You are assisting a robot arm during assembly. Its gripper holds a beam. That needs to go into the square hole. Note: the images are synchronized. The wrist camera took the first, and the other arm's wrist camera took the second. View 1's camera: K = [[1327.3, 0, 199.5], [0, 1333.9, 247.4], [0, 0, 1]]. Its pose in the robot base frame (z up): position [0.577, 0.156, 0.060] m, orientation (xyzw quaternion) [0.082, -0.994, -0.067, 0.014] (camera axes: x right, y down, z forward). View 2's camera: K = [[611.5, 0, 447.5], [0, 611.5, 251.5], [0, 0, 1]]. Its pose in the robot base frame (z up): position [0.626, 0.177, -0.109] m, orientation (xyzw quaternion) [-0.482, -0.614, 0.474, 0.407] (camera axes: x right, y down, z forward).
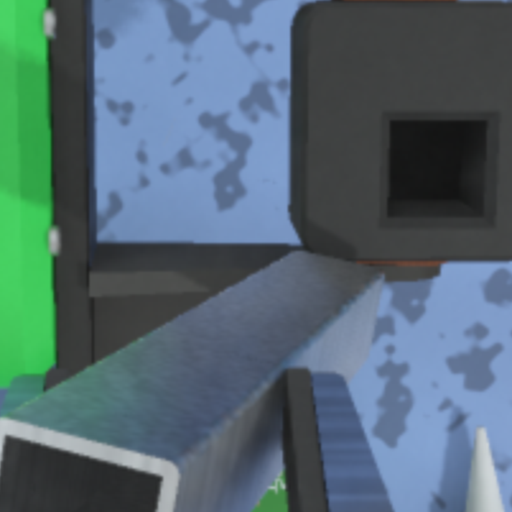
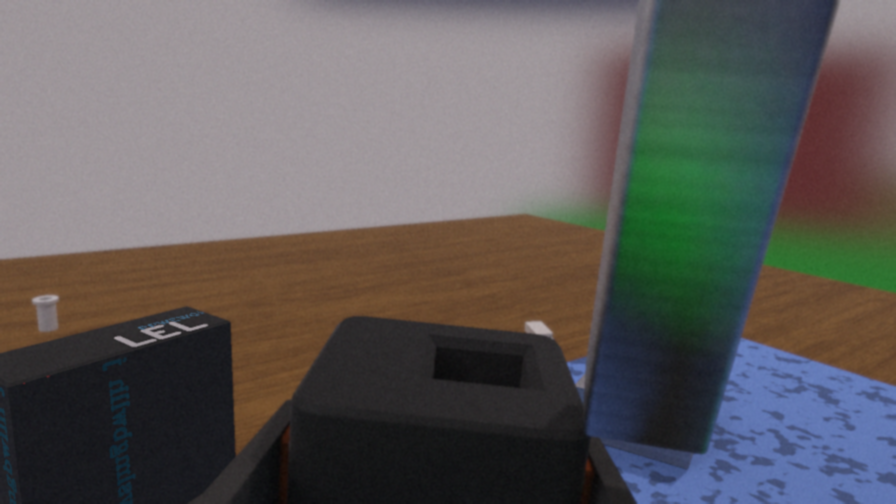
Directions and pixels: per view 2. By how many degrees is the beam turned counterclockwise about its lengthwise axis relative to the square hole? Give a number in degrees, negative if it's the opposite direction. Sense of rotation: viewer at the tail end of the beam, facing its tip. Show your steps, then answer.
Across its tip, its midline runs from x=584, y=394 to x=700, y=412
Matched to the square hole, that would run from x=584, y=400 to x=698, y=405
So it's rolled about 10° clockwise
Answer: -10

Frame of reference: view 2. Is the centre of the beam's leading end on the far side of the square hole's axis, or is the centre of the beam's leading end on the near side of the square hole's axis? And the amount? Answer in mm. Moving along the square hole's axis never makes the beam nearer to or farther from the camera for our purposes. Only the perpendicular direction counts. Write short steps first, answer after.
View 2: tip at x=641, y=403, square hole at x=481, y=359
View 1: tip at x=329, y=305, square hole at x=439, y=170
Let g be the gap along the axis, d the offset away from view 2's camera, and s the offset to the right in view 2
s ≈ 23.5 mm
In view 2 it looks -3.0 mm out along the axis: 0.93 g + 0.38 d - 0.05 s = -3.0
In view 1 it looks -1.9 mm out along the axis: 0.23 g + 0.9 d + 0.38 s = -1.9
Solving: g = 3.3 mm, d = -12.9 mm
Answer: 12.9 mm to the near side

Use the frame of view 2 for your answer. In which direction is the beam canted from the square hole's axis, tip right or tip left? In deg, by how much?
1° right

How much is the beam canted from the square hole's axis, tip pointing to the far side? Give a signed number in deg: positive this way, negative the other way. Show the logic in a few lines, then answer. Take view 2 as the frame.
If it were straight, the beam would be seen about 66° from end-on
It's seen about 50° from end-on
Its tail end leans 66 - 50 = 16° to the near side, so its tip points to the far side
Answer: 16

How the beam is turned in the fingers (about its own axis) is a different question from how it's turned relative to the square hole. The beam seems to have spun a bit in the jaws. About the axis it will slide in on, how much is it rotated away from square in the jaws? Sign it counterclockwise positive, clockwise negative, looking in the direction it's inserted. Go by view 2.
-11°

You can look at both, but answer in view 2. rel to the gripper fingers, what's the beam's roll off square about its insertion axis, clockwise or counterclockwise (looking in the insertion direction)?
clockwise

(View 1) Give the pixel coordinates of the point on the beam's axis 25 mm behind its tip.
x=299, y=332

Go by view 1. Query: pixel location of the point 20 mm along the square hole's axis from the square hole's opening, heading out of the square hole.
x=466, y=189

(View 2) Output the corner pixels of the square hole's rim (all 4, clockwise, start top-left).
x=437, y=338, x=524, y=347, x=533, y=385, x=431, y=374

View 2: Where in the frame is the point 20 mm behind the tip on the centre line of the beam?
x=668, y=274

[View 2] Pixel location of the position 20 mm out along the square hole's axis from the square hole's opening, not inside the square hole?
x=495, y=239

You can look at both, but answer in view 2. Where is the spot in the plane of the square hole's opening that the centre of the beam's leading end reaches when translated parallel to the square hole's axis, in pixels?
x=637, y=425

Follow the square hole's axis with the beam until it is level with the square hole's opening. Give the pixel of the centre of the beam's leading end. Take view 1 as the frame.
x=327, y=300

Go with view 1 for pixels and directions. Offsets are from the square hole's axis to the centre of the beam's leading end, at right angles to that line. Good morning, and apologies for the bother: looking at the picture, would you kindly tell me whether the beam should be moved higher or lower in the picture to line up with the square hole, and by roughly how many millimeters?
Higher, by 20.7 mm

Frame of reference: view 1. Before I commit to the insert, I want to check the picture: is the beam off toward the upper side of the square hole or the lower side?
It's off toward the lower side in the picture.
